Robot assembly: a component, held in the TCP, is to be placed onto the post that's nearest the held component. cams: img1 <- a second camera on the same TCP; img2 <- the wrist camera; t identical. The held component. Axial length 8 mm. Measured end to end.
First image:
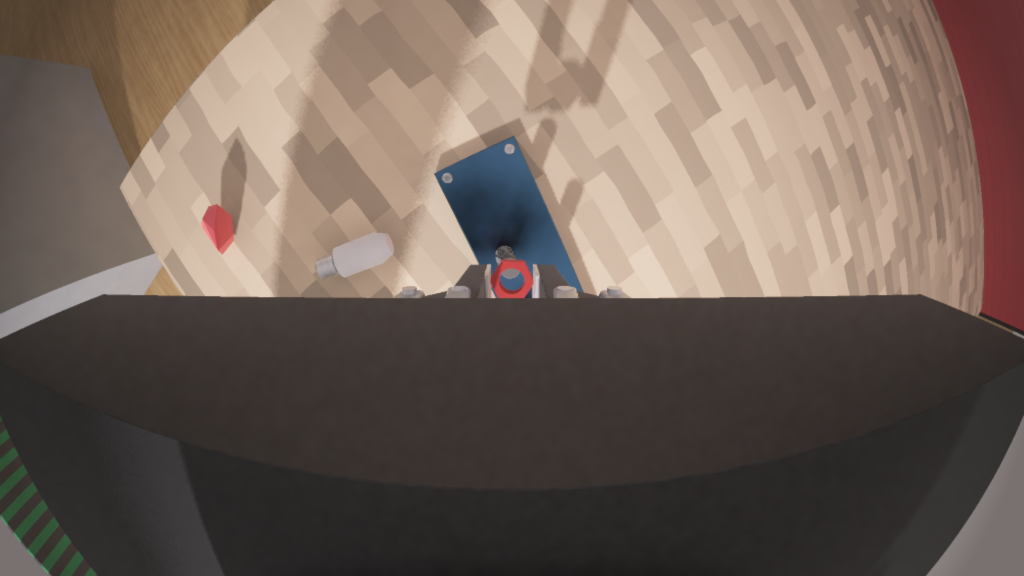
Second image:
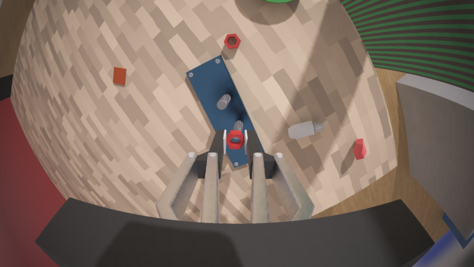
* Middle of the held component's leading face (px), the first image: (512, 278)
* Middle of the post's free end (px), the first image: (510, 268)
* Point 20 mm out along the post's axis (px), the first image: (514, 279)
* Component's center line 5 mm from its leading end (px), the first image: (512, 280)
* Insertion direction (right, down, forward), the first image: [-0.10, -0.27, 0.96]
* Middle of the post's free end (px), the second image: (236, 135)
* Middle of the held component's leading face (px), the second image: (235, 137)
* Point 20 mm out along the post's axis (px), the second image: (234, 144)
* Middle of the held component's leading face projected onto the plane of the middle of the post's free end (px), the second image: (236, 133)
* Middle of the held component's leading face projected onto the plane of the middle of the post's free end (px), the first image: (510, 272)
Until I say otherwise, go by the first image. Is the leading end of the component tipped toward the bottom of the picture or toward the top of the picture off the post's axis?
Down
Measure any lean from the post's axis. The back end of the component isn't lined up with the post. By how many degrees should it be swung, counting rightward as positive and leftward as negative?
+8°
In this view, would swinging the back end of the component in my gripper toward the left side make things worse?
Yes
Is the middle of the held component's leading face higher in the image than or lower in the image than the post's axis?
Lower
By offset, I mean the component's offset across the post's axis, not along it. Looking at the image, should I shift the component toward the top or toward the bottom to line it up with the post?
Shift it toward the top of the image.
